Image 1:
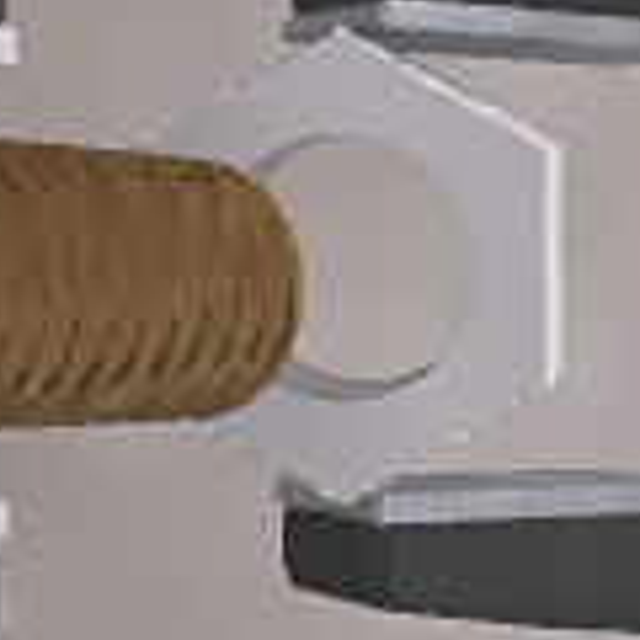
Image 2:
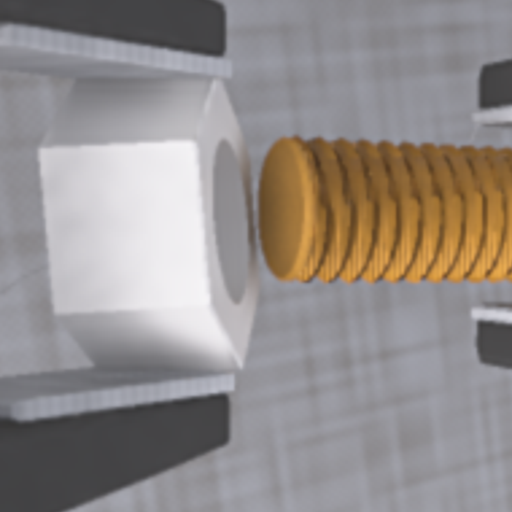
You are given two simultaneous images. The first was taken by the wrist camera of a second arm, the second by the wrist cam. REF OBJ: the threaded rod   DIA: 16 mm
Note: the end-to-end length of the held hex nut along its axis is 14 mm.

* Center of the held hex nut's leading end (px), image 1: [341, 268]
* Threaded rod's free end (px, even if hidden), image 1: [206, 288]
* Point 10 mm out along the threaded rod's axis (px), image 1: [307, 290]
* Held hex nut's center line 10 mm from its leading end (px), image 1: [361, 259]
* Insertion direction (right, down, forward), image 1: [-0.42, 0.00, -0.91]
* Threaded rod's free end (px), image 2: [279, 209]
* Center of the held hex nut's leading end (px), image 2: [231, 221]
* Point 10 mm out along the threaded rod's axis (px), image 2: [183, 207]
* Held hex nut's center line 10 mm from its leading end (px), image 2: [128, 227]
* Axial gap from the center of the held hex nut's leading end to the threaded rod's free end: 6.7 mm
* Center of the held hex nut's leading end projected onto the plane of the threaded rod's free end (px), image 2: [296, 223]
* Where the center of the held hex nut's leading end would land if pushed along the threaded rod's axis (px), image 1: [274, 266]
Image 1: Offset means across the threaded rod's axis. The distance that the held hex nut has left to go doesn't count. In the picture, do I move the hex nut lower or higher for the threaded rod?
Move it lower in the picture.
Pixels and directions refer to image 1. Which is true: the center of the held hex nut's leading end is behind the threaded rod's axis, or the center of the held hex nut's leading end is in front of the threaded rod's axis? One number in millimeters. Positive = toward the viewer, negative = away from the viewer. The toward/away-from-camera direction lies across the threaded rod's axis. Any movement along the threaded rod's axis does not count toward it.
+5.0
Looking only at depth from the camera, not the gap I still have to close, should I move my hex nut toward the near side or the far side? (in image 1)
Toward the far side.
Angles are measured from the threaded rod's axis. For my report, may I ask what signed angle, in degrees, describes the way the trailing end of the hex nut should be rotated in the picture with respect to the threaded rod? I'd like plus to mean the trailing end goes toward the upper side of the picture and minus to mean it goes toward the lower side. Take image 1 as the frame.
-4°
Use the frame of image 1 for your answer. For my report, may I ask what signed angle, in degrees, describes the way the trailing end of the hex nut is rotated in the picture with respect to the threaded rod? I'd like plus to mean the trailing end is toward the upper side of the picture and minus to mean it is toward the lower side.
+4°
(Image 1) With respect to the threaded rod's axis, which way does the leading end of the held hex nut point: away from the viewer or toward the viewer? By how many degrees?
Toward, 29°
